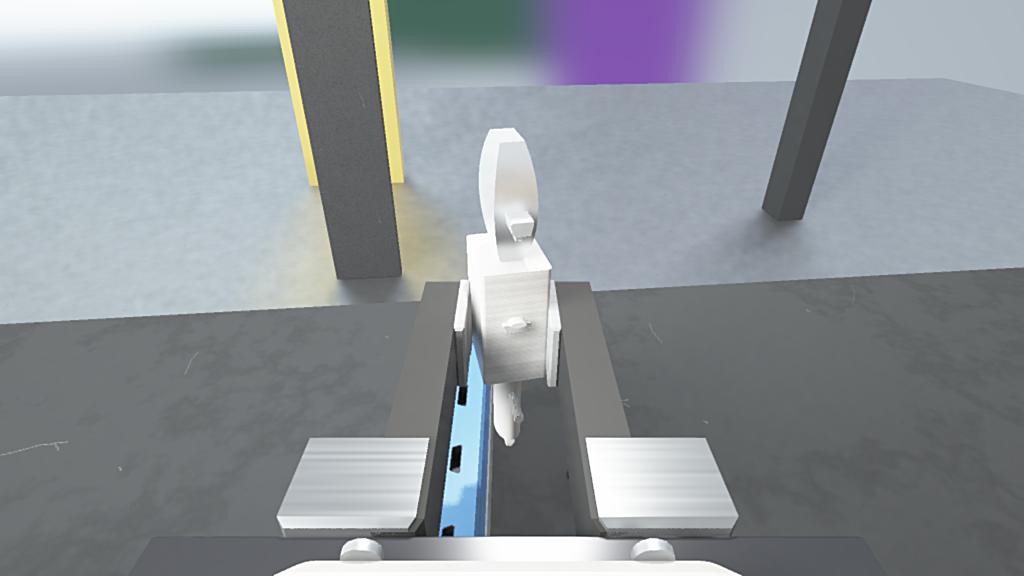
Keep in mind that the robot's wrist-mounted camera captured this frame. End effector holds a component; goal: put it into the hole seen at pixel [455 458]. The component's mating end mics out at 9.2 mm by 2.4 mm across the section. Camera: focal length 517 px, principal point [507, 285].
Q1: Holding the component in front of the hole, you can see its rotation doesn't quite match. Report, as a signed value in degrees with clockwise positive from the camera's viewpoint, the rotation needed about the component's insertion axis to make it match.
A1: +12 degrees

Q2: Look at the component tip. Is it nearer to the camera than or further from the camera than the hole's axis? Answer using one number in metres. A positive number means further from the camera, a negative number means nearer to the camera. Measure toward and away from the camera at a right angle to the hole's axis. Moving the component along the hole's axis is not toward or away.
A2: +0.002
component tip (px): [507, 438]
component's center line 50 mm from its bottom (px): [506, 279]
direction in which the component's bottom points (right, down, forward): [0.00, 0.86, 0.52]
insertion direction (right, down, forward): [0.00, 0.86, 0.52]
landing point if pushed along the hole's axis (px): [507, 450]
